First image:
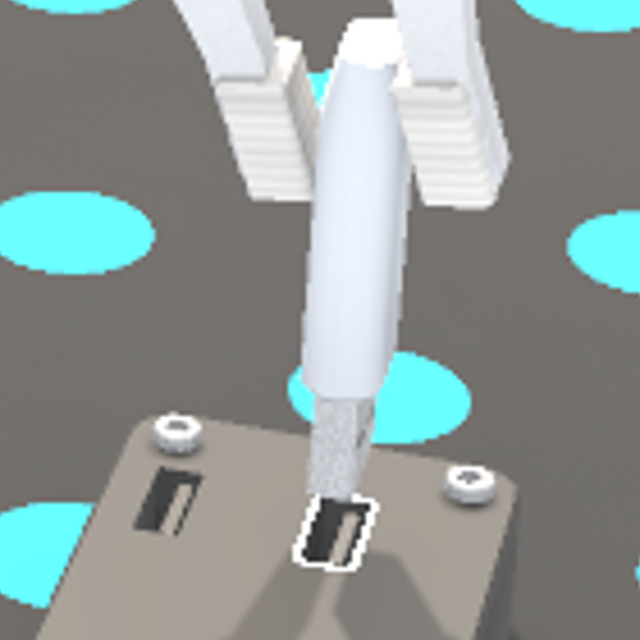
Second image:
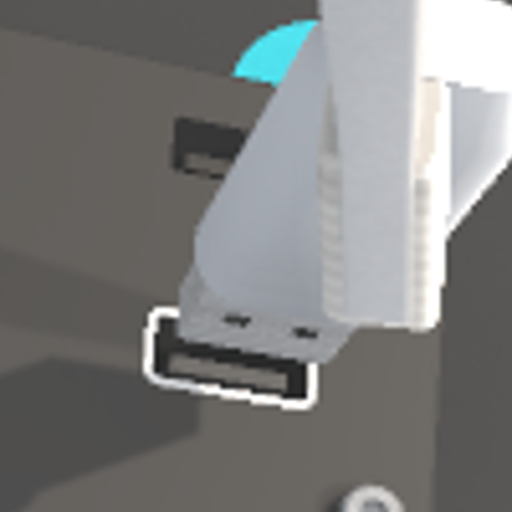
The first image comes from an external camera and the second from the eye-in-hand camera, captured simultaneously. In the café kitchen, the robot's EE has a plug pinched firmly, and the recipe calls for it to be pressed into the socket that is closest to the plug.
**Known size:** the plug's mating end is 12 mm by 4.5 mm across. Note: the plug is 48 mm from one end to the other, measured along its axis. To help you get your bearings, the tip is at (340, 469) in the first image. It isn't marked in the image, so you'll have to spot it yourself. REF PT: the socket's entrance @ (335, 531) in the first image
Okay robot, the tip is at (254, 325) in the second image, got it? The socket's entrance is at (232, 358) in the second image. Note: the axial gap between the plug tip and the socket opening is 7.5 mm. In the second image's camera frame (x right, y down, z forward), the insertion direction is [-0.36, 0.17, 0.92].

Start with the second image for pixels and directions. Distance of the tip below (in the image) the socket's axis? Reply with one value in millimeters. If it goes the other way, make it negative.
0.0
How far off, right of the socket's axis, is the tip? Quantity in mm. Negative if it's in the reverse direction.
0.0
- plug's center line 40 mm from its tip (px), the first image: (368, 117)
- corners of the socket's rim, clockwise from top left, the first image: (322, 494), (372, 503), (349, 569), (297, 559)
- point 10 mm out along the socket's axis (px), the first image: (341, 447)
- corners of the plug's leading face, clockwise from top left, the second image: (179, 283), (330, 312), (327, 366), (175, 339)
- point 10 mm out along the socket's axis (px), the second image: (262, 313)
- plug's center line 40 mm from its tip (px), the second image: (411, 97)
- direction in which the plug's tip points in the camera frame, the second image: [-0.36, 0.17, 0.92]
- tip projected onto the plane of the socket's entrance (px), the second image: (231, 358)
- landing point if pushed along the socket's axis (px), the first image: (335, 531)
